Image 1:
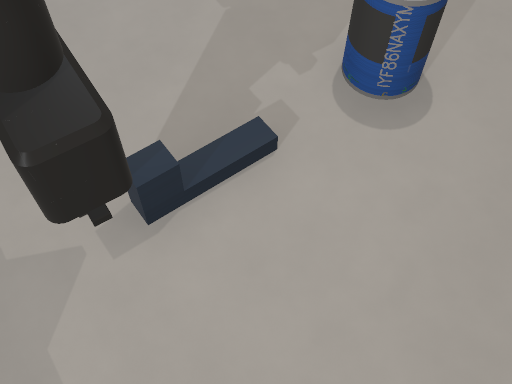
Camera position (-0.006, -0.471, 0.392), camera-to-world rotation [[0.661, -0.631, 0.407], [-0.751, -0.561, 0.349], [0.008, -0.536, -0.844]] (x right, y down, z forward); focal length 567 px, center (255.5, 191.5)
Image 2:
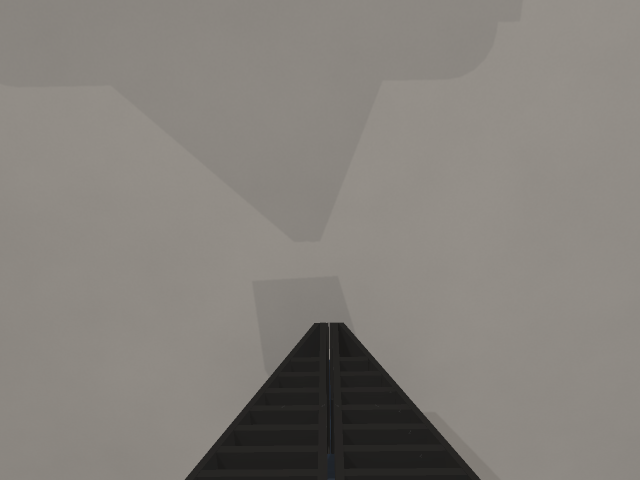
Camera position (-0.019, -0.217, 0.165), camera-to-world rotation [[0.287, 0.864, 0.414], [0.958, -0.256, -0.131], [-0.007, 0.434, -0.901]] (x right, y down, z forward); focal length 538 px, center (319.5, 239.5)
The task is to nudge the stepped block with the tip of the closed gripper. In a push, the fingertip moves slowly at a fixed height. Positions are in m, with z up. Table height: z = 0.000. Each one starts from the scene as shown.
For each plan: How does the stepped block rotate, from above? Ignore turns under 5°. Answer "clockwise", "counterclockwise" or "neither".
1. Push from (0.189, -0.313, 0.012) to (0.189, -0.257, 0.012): counterclockwise
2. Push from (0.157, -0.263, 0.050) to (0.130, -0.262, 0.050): neither
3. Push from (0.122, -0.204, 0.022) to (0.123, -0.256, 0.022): counterclockwise
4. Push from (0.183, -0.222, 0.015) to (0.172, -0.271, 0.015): clockwise
